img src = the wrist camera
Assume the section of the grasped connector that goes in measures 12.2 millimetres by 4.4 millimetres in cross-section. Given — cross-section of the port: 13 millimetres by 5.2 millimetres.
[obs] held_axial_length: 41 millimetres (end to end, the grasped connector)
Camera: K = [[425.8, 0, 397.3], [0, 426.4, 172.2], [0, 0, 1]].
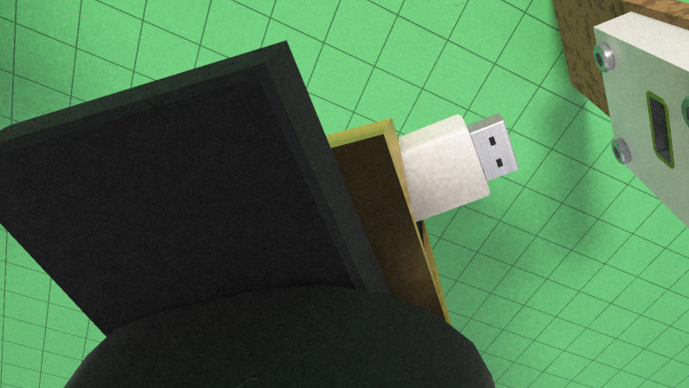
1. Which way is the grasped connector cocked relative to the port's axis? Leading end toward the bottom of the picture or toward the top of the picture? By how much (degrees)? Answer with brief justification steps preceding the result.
Leading end at (509, 141)
20 mm back along its center line: (419, 175)
If it were straight, that would be at (419, 174)
The difference has a component of 1.1 px toward the bottom of the picture
At about 4.63 px/mm, that's 1.1 / 4.63 = 0.2 mm
Its tail end leans asin(0.2 / 20) = 1° that way, so its leading end points toward the top of the picture
So: 1° up
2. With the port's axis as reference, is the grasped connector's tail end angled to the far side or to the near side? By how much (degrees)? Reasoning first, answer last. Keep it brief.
If it were straight, the grasped connector would be seen about 85° from end-on
It's seen about 83° from end-on
Its tail end leans 85 - 83 = 2° to the near side, so its leading end points to the far side
So: 2° to the near side
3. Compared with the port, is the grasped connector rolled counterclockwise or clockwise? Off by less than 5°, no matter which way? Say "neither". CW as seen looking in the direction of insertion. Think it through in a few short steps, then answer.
Across its leading end, its midline runs from (501, 116) to (516, 165)
Matched to the port, that would run from (501, 115) to (516, 165)
So it's rolled about 0°
So: neither
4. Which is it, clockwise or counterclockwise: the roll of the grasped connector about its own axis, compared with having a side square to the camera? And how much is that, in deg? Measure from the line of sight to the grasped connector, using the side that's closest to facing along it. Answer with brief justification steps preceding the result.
Across its leading end, its midline runs from (501, 116) to (516, 165)
Square to the camera, that would run from (498, 114) to (519, 168)
So it's rolled about 29° clockwise
So: 29° clockwise
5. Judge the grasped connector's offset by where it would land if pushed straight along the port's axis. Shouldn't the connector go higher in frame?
No
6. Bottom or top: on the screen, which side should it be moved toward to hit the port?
bottom
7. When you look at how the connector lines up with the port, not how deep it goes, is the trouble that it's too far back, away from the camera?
Yes
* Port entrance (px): (660, 130)
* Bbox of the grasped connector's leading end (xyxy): [498, 112, 519, 170]
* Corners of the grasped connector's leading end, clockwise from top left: (498, 112), (504, 120), (519, 170), (513, 160)
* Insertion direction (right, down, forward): [0.92, -0.34, -0.18]
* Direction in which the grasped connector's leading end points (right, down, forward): [0.92, -0.35, -0.14]
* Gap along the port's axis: 26.6 mm
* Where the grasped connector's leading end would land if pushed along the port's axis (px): (640, 93)
